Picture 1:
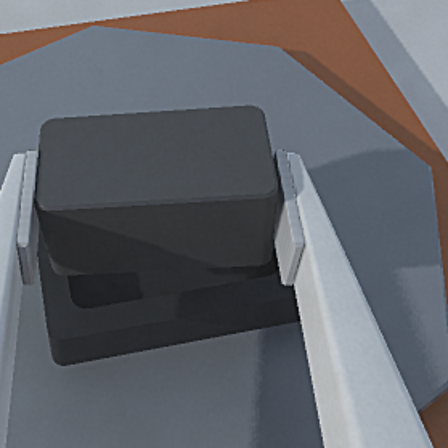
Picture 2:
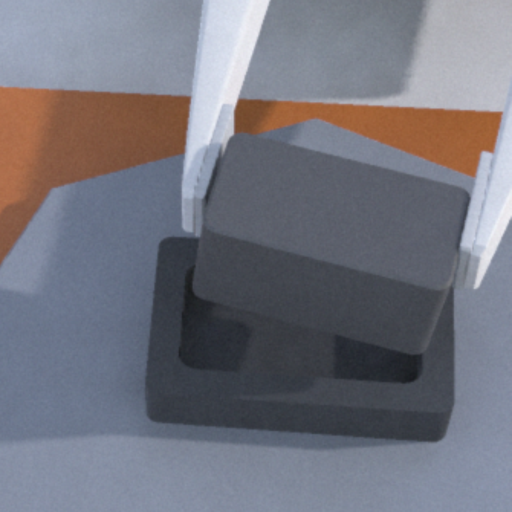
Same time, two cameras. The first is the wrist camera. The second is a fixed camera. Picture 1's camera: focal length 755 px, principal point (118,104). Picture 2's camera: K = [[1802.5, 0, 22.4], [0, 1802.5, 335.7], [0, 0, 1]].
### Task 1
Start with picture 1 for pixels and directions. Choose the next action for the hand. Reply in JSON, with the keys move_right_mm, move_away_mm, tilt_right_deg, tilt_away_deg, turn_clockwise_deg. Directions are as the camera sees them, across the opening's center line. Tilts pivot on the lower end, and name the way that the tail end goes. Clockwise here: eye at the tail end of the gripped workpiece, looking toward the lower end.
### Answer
{"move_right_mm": 1.6, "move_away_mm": 2.8, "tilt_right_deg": 4, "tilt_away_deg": 1, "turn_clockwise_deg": -11}
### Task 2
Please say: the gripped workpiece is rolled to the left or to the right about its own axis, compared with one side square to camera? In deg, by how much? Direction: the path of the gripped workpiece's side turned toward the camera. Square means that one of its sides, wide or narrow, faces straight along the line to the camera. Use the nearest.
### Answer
left, 2°
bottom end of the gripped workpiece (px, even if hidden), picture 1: (159,224)
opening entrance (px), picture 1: (166,244)
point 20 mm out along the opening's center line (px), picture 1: (169,184)
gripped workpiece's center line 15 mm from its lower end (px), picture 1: (154,176)
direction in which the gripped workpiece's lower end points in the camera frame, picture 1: [0.09, 0.70, 0.71]
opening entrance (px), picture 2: (301,321)
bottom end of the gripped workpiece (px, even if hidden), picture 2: (319,278)
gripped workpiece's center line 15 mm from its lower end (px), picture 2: (331,229)
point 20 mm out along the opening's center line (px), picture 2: (309,259)
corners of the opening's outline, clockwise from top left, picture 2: (186,261), (423,276), (422,384), (177,367)
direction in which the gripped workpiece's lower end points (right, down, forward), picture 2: [-0.01, 0.52, 0.85]
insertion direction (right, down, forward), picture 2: [0.07, 0.53, 0.85]
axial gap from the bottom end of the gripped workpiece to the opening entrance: 0.011 m
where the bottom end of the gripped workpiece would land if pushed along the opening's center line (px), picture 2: (314,311)
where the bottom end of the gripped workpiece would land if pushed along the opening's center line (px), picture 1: (158,255)
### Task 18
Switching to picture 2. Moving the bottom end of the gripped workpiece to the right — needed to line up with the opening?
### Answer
no
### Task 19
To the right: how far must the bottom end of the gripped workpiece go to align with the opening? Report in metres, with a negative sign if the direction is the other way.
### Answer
-0.002
